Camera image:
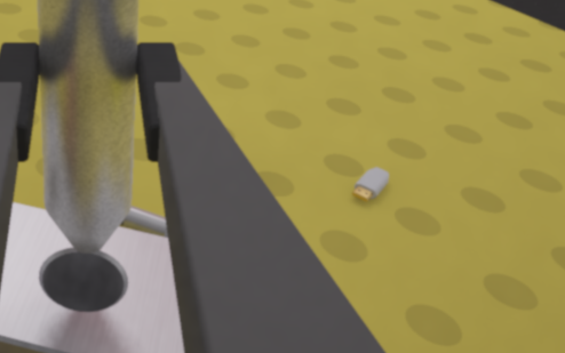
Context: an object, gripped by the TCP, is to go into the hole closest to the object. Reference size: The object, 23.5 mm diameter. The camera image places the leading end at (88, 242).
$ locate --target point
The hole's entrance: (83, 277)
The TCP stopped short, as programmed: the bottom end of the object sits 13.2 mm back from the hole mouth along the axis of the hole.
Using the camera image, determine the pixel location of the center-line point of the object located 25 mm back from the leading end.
(88, 168)
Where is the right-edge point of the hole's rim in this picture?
(124, 283)
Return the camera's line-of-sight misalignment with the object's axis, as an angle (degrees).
48.9
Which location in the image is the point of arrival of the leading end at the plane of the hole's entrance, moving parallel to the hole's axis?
(83, 277)
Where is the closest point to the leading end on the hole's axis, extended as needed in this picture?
(87, 242)
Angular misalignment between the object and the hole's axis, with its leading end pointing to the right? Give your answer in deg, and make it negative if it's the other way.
5.4
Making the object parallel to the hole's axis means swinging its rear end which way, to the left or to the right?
Right
